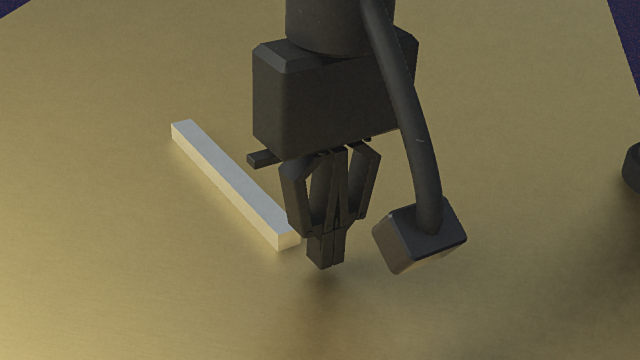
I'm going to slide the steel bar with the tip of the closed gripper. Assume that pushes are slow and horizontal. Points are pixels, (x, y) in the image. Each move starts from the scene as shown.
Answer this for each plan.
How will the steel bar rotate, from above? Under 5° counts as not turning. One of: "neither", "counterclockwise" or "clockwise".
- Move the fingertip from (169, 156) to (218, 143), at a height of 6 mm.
clockwise
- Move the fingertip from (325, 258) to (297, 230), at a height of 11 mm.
neither
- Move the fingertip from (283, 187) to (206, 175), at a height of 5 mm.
neither
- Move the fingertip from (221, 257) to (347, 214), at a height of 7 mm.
counterclockwise
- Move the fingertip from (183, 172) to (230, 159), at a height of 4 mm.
clockwise
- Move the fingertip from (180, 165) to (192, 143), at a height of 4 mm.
clockwise
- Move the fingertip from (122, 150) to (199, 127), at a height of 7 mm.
clockwise
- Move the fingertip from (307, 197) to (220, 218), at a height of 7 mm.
clockwise
